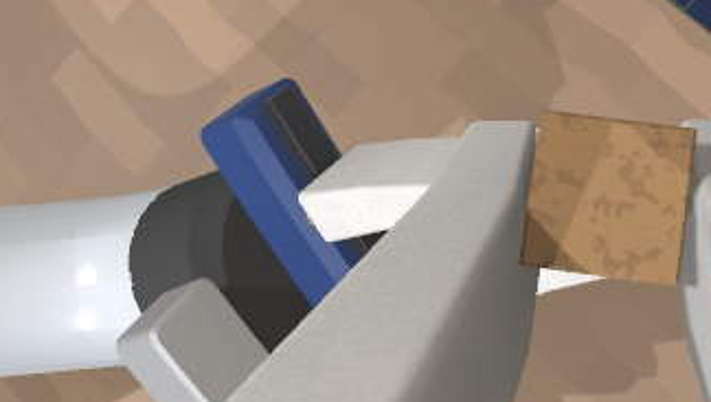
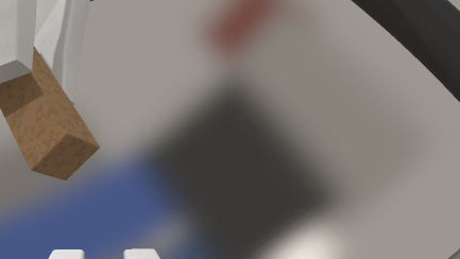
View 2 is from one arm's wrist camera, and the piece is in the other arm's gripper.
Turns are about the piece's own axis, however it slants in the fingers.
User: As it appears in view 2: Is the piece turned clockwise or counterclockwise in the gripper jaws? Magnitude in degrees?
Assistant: Counterclockwise, 8 degrees
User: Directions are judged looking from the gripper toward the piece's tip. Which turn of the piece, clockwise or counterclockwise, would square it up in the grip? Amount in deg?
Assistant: Counterclockwise, 8 degrees
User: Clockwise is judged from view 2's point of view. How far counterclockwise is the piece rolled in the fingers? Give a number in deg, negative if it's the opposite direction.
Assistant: 8
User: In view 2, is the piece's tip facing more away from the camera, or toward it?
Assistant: Toward
